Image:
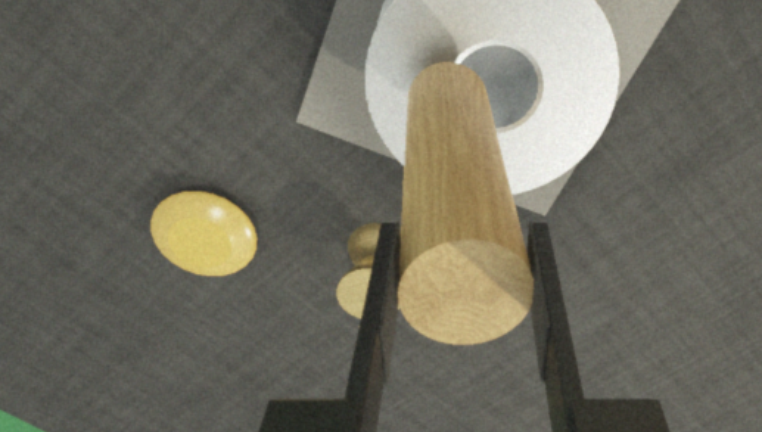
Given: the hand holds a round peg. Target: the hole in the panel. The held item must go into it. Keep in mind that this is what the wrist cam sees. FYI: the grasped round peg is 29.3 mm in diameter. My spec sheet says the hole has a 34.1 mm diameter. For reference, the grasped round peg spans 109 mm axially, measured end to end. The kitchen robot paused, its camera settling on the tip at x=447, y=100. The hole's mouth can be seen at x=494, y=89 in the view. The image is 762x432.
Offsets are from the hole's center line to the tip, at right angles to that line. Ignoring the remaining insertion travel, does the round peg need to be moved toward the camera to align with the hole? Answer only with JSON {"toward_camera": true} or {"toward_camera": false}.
{"toward_camera": false}

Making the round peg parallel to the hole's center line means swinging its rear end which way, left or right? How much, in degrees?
2 degrees left

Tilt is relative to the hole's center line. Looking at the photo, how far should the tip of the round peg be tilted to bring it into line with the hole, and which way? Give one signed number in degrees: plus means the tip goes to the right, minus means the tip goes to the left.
2°
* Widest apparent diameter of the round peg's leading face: 80 px
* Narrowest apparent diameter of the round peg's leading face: 75 px
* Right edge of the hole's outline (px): x=538, y=84
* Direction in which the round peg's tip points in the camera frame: [-0.06, -0.54, 0.84]
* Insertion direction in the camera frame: [-0.03, -0.54, 0.84]
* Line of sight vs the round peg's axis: 22 degrees
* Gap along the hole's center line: 0.0134 m
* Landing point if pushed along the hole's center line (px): x=447, y=87
